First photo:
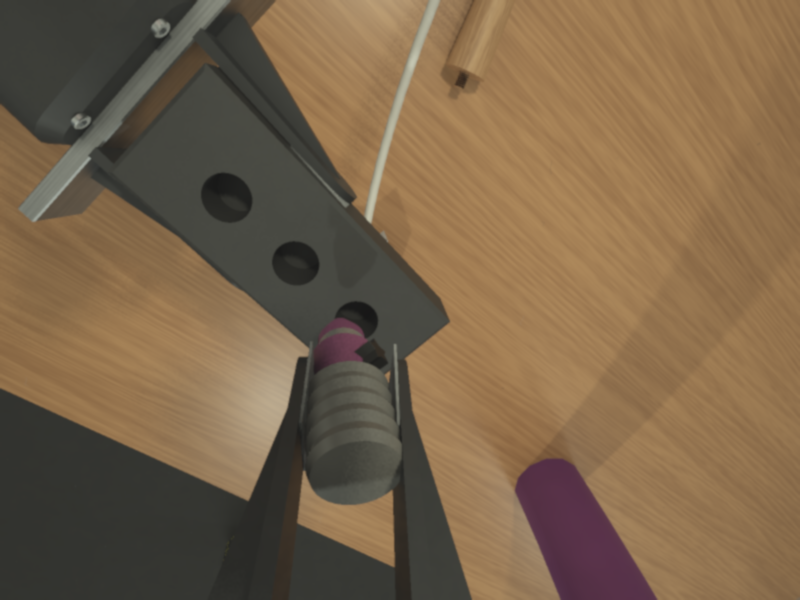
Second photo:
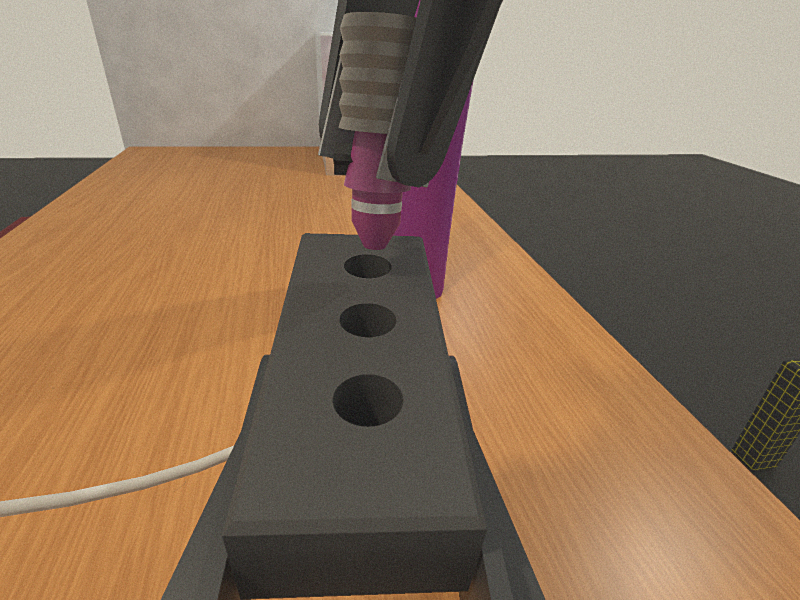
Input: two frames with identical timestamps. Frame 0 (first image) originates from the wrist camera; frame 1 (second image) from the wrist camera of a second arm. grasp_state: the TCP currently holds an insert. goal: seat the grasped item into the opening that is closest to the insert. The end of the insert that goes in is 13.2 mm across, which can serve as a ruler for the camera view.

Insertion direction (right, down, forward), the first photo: [-0.08, -0.38, 0.92]
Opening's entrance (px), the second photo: [367, 265]
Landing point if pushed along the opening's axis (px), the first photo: [340, 313]
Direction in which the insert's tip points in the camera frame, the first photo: [-0.18, -0.51, 0.84]
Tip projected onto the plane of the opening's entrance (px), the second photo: [373, 275]
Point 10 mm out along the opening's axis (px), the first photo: [356, 335]

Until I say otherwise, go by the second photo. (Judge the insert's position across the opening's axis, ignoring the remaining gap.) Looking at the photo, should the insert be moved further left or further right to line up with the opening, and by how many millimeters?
Further left, 2 mm

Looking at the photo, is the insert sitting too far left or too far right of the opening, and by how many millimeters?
Too far right, 2 mm
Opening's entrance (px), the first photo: [356, 321]
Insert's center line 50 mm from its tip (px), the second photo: [385, 38]

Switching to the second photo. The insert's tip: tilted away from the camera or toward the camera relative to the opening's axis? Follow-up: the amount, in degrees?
Toward, 10 deg

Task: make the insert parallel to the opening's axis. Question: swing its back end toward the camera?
Yes

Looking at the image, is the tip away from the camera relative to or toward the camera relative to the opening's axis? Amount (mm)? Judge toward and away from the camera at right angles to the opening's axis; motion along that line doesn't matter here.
Toward, 5 mm

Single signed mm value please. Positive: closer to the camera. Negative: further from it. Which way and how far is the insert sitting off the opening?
5
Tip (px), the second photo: [374, 246]

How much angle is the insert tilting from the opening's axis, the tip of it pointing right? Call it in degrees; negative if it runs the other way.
-1

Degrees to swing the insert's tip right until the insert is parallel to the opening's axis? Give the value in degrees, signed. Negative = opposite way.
1
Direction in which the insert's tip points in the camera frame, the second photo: [-0.07, 0.91, 0.41]
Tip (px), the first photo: [339, 326]
